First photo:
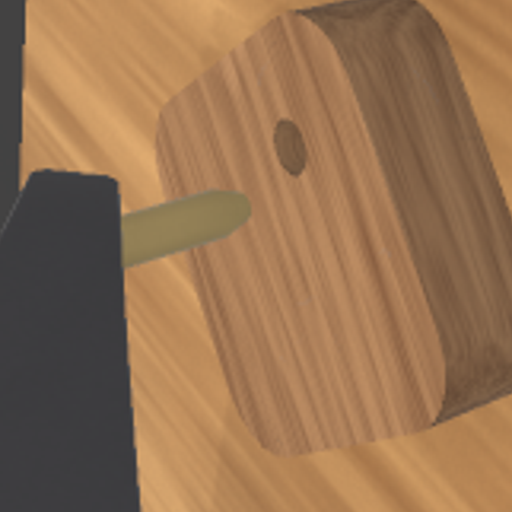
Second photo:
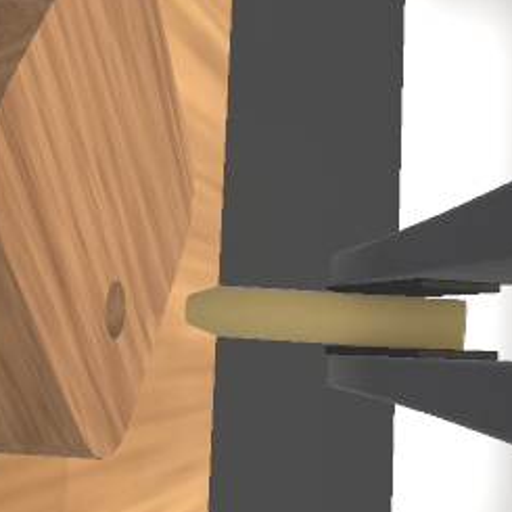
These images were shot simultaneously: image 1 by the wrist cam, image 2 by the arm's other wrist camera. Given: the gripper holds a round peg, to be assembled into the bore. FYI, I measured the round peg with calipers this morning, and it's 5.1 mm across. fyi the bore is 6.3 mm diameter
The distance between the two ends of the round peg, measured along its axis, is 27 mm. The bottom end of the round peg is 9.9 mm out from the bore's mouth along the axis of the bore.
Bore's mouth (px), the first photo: (290, 147)
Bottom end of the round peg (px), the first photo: (242, 206)
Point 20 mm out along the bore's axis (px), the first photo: (123, 191)
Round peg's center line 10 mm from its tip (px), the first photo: (157, 231)
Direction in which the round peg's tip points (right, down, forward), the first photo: [0.84, -0.20, 0.51]
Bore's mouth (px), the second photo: (115, 309)
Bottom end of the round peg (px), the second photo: (189, 309)
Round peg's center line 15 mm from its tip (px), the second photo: (336, 318)
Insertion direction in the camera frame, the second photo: [-0.99, -0.05, 0.11]
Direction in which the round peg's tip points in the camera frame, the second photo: [-0.99, -0.06, 0.15]
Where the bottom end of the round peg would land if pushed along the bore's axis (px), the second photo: (93, 304)
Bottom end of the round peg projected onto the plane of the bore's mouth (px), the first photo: (323, 183)
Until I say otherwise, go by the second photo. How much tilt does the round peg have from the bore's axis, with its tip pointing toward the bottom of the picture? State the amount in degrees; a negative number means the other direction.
-1
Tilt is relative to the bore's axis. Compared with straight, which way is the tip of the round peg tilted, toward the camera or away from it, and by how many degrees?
Away from the camera, 3°
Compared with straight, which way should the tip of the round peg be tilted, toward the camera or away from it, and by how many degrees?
Toward the camera, 3°
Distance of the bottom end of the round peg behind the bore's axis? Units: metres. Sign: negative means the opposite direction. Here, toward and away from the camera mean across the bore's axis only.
-0.0066
